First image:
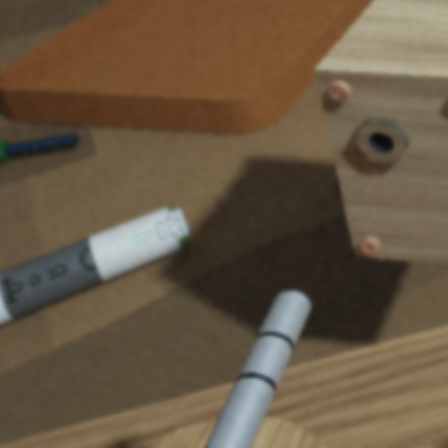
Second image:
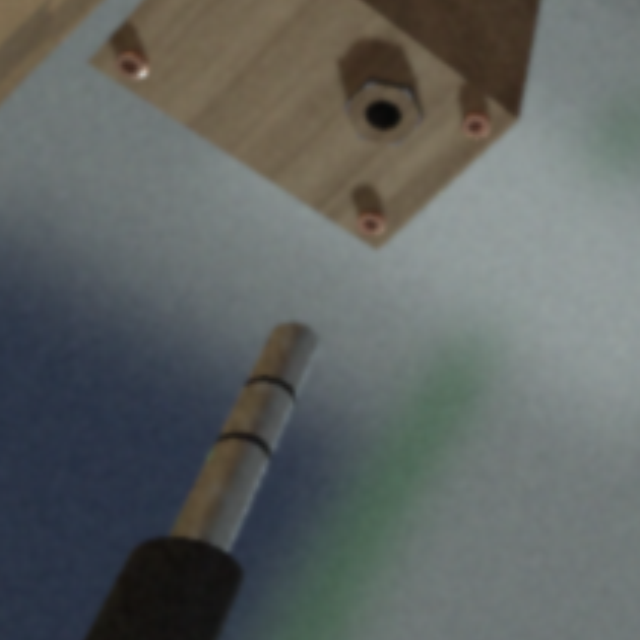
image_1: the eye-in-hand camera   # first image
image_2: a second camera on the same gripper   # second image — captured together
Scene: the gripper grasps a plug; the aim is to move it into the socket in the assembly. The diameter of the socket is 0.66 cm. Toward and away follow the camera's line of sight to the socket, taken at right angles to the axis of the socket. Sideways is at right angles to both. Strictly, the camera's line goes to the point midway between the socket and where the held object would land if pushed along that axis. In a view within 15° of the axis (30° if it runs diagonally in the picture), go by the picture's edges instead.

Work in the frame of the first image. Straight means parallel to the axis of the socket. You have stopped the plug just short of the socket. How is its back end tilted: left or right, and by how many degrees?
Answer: Right, 5°
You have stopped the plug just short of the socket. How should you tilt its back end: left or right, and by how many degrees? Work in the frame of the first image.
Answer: Left, 5°
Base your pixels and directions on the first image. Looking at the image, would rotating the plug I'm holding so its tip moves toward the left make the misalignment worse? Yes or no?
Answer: Yes
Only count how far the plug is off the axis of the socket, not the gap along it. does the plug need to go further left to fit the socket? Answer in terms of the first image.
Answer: yes
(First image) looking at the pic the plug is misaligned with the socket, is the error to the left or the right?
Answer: to the right
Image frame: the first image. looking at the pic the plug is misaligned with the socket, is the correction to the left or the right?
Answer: to the left
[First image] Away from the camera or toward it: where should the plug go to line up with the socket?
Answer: Away from it
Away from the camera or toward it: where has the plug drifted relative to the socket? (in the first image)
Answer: Toward it
